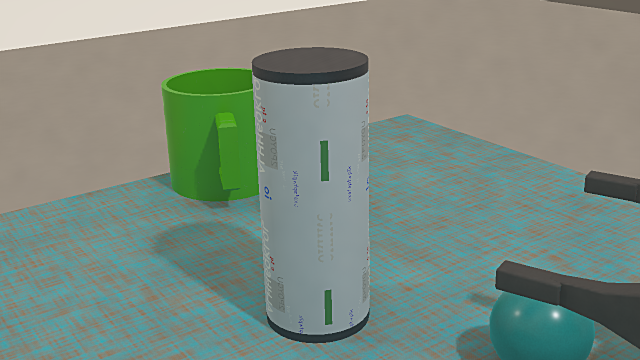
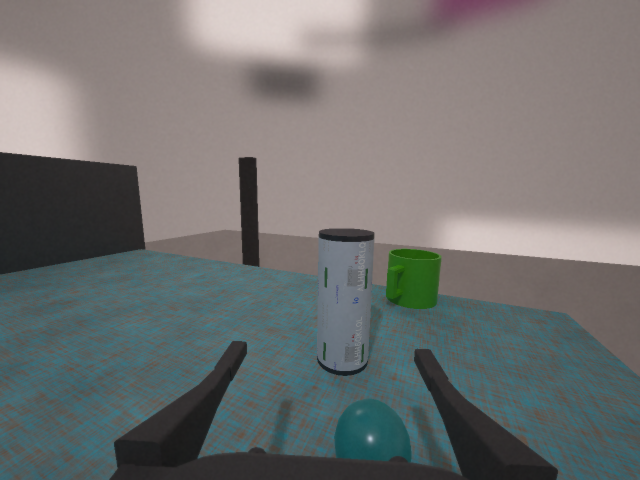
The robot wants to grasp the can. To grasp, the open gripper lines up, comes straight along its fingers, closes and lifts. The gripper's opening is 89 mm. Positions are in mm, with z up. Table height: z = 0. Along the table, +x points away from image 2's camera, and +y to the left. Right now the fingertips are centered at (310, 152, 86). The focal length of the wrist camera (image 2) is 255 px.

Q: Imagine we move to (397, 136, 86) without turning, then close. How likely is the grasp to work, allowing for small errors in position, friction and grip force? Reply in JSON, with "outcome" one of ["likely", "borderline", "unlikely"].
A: {"outcome": "unlikely"}

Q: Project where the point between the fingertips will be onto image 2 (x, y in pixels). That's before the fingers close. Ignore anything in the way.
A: (344, 291)
